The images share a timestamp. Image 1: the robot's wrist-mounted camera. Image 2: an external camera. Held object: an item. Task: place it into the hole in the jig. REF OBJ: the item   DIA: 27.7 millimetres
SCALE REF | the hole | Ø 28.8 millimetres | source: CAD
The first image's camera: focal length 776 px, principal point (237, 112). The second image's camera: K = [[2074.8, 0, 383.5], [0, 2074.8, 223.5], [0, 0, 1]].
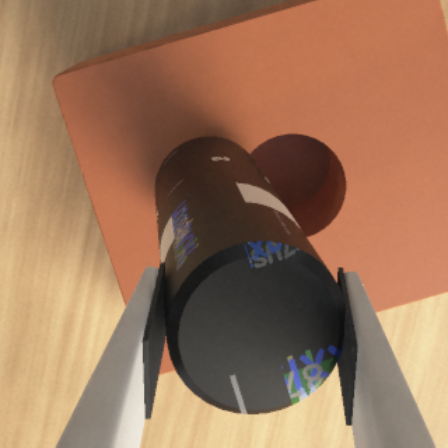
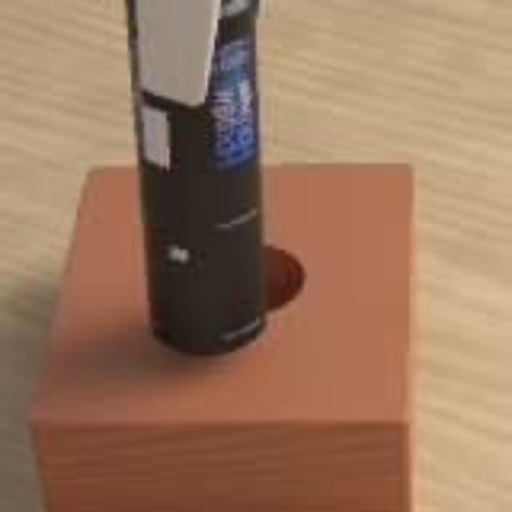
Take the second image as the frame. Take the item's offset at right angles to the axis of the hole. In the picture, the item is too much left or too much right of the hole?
Too much left
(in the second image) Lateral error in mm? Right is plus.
-9.9 mm
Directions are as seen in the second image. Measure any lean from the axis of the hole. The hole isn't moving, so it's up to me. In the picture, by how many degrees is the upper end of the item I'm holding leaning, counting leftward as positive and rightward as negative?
-2°
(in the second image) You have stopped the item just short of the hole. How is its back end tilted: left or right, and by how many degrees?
Right, 2°
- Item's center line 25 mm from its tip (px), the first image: (217, 214)
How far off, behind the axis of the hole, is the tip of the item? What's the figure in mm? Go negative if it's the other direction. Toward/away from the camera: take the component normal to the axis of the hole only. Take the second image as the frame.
-19.8
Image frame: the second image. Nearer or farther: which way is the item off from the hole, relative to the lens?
Nearer
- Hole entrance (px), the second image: (246, 279)
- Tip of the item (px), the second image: (209, 326)
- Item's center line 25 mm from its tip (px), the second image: (203, 236)
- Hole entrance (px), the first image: (292, 187)
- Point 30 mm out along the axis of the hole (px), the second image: (237, 179)
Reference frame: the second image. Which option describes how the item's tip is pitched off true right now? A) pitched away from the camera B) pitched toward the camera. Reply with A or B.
B
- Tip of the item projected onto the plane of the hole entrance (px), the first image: (208, 184)
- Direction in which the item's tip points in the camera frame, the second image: [0.00, 0.85, 0.52]
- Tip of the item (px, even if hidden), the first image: (208, 187)
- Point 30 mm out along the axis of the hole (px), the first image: (306, 220)
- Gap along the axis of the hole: 2.6 mm
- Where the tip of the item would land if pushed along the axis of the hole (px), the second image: (210, 334)
